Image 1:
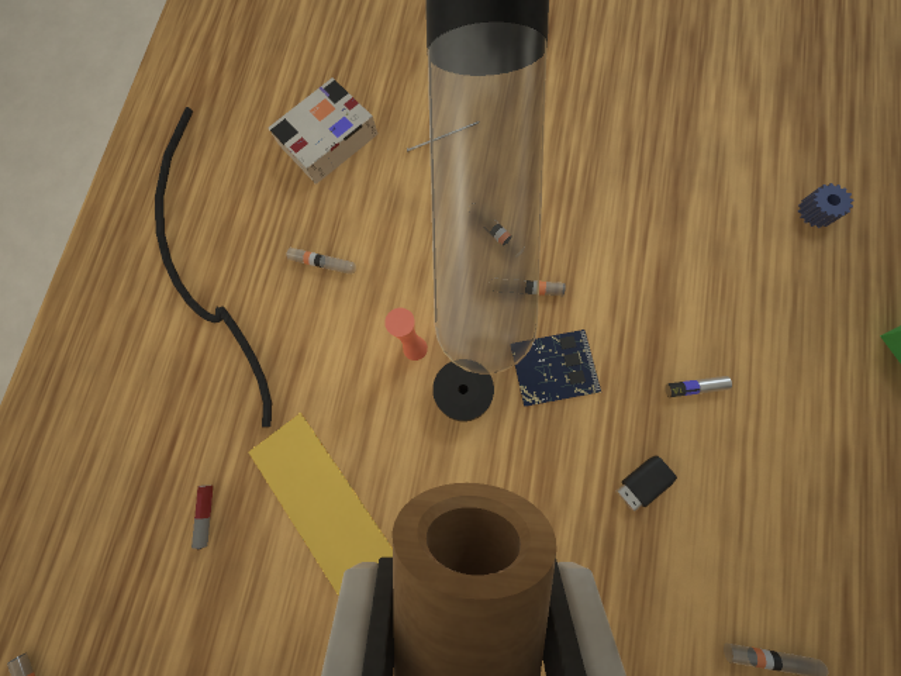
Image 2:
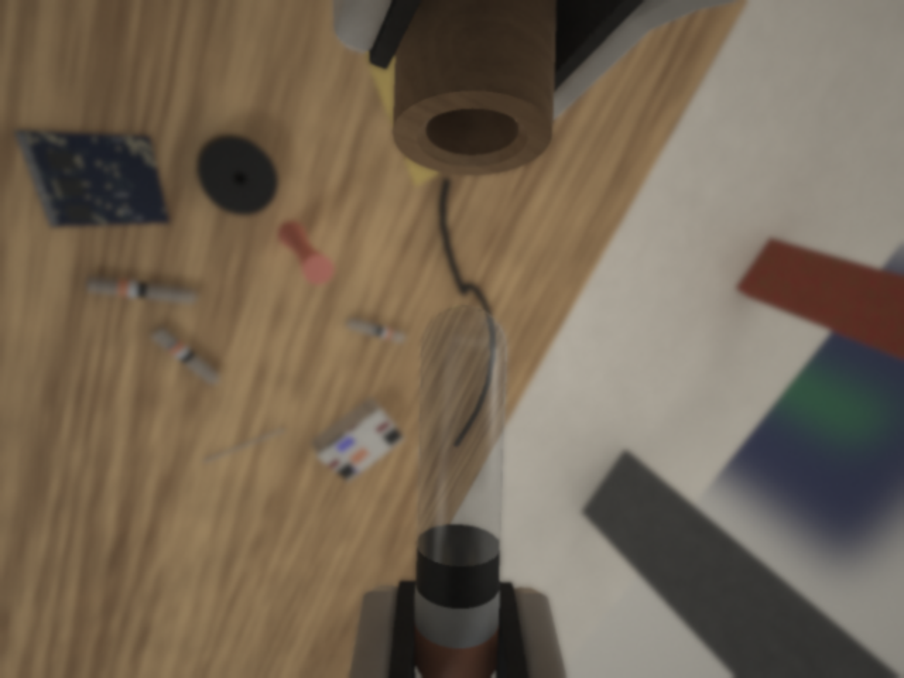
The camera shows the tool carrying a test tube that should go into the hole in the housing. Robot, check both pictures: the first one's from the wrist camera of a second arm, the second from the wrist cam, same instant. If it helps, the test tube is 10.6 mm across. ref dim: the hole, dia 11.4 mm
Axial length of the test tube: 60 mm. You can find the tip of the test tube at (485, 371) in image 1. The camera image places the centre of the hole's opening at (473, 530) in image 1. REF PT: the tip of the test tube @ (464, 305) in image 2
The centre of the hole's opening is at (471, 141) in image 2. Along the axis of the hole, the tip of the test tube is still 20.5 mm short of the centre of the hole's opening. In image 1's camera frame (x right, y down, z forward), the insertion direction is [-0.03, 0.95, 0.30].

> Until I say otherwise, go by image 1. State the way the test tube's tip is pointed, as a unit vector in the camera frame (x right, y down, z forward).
[0.02, 0.97, 0.24]
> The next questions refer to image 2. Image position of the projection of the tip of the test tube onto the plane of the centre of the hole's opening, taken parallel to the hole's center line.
(469, 140)
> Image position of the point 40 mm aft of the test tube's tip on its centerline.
(456, 620)
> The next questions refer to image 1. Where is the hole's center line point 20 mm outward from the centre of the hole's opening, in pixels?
(482, 375)
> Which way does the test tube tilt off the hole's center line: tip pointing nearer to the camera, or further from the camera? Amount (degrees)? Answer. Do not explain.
nearer, 4°
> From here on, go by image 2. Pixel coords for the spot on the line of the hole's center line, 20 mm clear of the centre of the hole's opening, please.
(467, 301)
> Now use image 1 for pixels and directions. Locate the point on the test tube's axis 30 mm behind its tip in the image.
(486, 50)
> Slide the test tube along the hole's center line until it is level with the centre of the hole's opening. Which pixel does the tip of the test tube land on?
(476, 530)
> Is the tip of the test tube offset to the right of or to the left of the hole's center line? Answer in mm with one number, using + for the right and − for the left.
0.3
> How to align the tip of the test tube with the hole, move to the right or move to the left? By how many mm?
left, 0.3 mm
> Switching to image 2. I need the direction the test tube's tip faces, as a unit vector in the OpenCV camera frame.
[0.02, -1.00, -0.06]
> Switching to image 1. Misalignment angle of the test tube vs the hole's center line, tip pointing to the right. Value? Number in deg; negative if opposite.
3
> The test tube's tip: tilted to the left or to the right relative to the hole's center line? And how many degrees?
right, 3°
